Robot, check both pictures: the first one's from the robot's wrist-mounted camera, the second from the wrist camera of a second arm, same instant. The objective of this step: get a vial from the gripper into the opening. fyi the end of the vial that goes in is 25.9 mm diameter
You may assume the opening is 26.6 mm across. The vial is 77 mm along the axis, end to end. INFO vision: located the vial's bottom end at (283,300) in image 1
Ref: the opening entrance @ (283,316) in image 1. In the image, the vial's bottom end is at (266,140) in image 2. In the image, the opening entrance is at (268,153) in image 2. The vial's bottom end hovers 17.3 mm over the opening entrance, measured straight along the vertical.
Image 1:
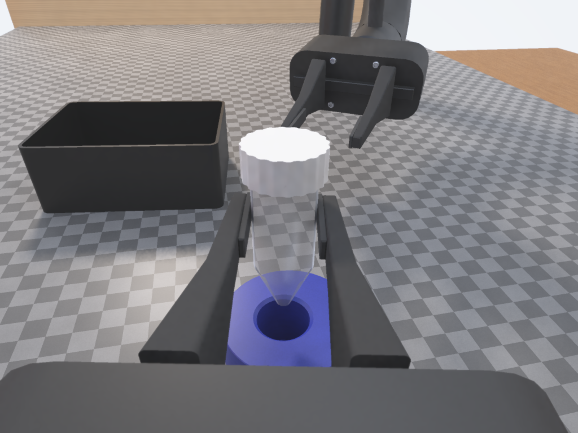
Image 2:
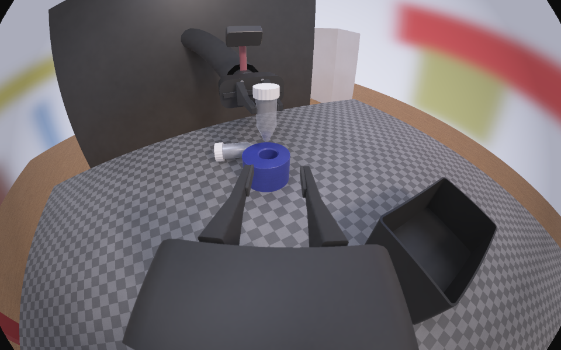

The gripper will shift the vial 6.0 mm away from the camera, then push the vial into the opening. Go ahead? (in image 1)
Yes. It's already straight, so go ahead.
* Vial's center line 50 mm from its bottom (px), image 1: (284,208)
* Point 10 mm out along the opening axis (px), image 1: (283,302)
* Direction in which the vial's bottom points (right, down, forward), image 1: [-0.02, 0.85, 0.53]
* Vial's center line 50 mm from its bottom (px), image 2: (266,106)
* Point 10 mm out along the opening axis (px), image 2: (268,147)
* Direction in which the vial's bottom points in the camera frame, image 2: [-0.03, 0.76, 0.65]
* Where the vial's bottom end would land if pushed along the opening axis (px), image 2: (266,151)
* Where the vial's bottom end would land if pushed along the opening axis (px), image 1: (283,326)
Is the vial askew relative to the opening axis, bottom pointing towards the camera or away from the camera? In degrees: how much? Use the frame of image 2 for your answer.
Away, 2 deg
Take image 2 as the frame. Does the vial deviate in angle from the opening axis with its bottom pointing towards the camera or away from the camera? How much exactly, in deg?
Away, 2 deg
